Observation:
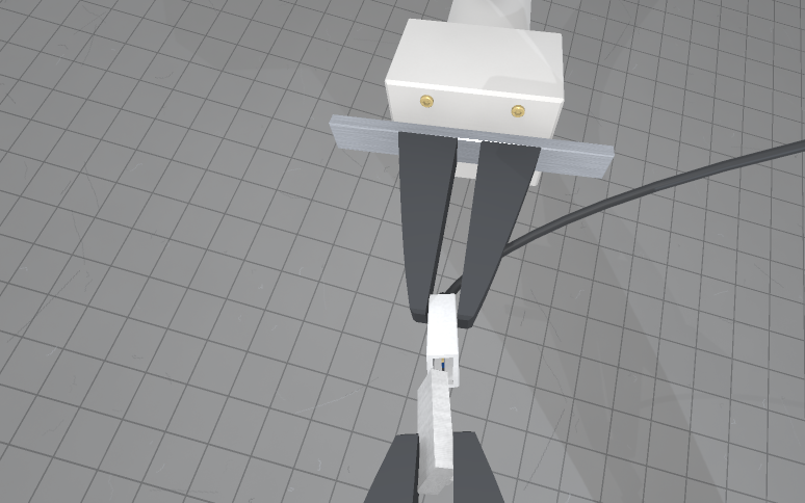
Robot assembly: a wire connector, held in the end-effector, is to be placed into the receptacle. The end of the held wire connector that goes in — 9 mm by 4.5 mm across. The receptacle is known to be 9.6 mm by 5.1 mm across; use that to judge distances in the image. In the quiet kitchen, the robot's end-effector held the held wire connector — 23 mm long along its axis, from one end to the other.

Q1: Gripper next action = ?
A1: Tilt the wire connector's rear end 3° to the left and 5° toward the viewer, pivoting on its tip. Twist it 25° anticlockwise, as seen from its rear end. Shift the wire connector 3 mm to the right and 2 mm toward the viewer. Then slide it straight in.
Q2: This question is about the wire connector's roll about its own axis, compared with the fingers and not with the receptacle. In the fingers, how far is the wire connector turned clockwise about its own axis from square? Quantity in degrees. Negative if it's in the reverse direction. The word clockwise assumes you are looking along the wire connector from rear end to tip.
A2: 25
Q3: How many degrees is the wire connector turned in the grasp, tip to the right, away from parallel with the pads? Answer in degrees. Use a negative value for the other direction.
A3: -4
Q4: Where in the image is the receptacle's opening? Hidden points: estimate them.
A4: (443, 371)
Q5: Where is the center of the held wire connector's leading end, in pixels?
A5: (432, 380)
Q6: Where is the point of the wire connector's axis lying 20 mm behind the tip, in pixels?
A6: (435, 465)
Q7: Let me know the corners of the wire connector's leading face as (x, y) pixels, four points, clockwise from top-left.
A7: (431, 367), (447, 370), (433, 392), (417, 389)
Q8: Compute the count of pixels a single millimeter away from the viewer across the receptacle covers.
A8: 2.8
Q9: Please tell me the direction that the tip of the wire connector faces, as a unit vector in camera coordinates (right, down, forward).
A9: [-0.12, -0.49, 0.86]
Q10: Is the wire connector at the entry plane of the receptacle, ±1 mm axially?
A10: yes
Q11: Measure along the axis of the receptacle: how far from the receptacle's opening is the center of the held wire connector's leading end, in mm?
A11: 1 mm
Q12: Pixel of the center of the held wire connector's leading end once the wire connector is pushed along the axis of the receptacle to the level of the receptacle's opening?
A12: (432, 378)
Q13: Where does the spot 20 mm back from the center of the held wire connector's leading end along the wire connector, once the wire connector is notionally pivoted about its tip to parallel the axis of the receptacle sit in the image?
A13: (430, 461)
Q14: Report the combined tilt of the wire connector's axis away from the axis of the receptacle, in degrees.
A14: 6°
